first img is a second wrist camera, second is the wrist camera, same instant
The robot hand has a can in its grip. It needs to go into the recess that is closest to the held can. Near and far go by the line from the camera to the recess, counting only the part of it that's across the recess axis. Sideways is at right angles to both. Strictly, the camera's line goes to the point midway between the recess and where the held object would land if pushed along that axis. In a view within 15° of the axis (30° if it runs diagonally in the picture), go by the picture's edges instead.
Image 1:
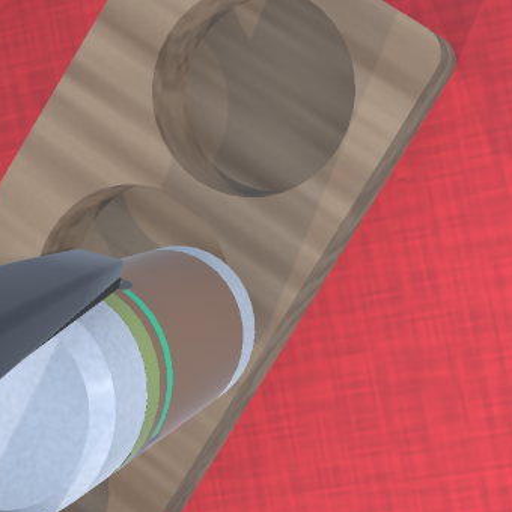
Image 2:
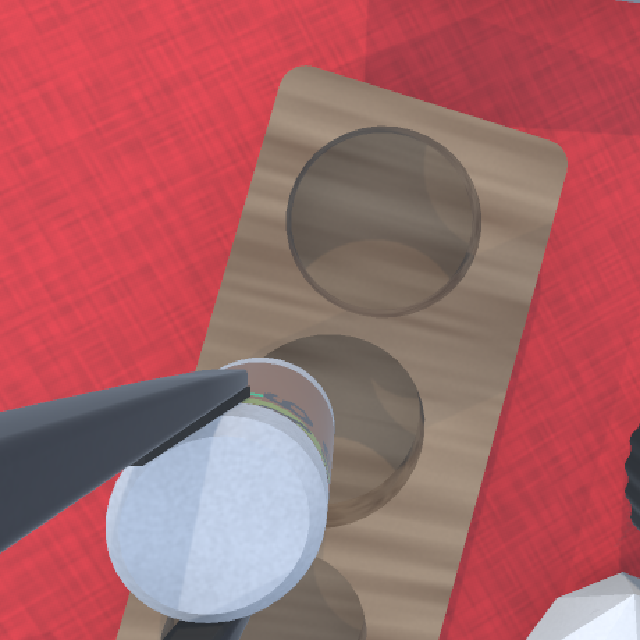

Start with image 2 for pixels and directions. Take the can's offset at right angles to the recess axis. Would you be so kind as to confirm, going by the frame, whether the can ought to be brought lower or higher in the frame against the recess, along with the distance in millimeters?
Lower, 1.6 mm

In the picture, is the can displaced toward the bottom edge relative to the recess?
No

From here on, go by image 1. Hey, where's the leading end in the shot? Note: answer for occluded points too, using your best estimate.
(184, 323)

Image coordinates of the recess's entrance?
(130, 290)

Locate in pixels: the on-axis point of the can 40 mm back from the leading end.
(36, 394)

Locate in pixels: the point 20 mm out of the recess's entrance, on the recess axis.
(61, 314)

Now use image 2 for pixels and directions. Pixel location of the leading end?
(259, 428)

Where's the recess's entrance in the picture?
(326, 431)

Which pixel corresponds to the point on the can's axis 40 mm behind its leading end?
(224, 506)

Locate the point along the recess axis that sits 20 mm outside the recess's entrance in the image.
(322, 463)

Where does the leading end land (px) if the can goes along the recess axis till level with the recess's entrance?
(260, 426)

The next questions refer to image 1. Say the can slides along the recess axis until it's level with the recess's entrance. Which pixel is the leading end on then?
(188, 321)
